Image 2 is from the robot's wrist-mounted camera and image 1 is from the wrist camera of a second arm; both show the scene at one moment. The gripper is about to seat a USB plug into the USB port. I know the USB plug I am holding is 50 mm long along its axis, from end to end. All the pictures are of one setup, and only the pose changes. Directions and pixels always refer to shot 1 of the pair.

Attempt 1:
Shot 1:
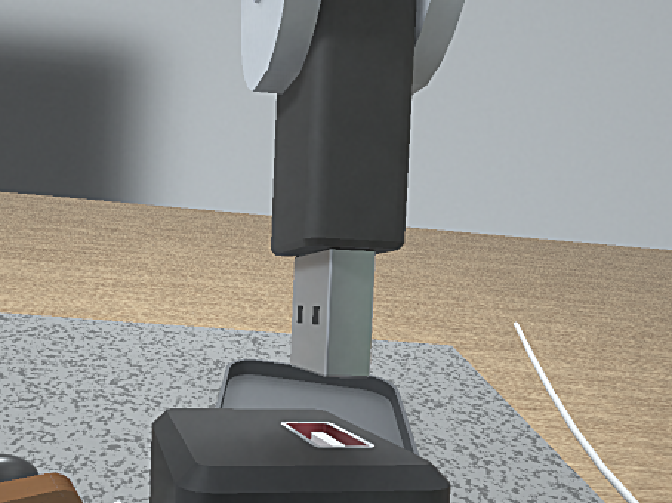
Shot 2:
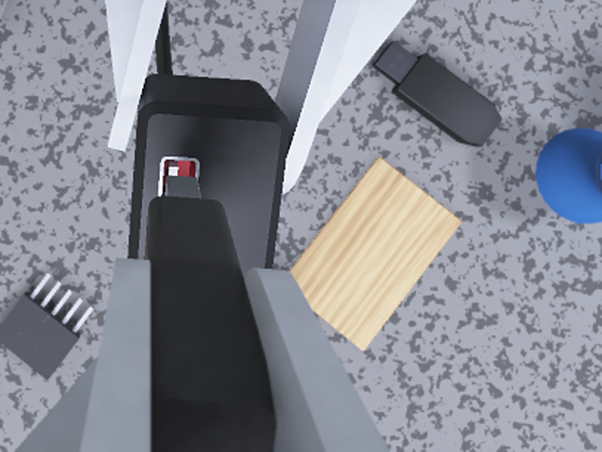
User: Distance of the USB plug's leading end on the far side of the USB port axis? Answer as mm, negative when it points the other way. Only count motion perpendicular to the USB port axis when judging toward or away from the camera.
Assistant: 0.0
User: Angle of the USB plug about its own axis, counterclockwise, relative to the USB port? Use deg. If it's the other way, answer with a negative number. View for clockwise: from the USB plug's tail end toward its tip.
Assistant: 0.0
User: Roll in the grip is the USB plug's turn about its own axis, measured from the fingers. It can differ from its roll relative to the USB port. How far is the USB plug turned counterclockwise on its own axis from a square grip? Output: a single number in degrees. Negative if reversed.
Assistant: 0.0
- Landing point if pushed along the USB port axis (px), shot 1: [323, 434]

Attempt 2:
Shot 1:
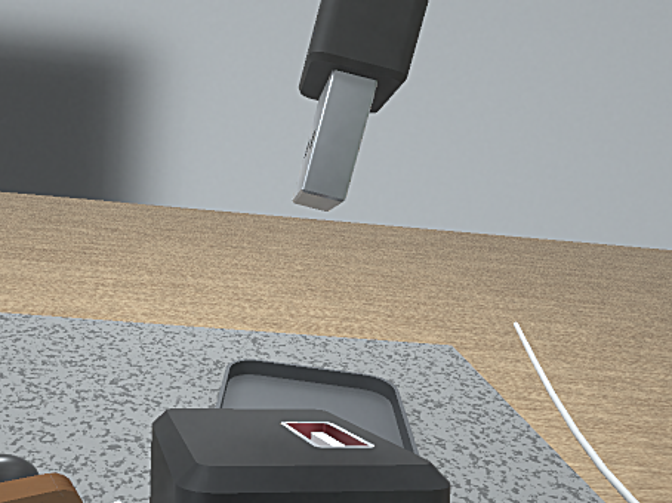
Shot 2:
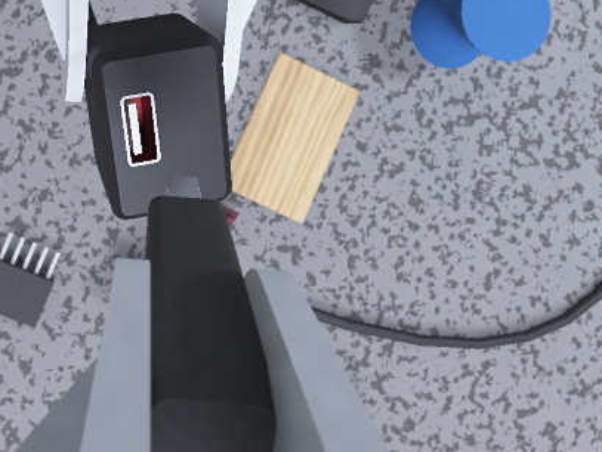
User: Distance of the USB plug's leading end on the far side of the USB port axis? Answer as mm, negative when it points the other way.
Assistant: 4.3
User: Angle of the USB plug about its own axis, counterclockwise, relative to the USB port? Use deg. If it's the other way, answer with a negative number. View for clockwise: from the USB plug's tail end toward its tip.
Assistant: -11.0
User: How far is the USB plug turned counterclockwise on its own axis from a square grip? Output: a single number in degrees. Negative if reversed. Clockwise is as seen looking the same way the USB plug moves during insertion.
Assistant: 0.0
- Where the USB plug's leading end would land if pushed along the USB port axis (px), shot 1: [306, 425]
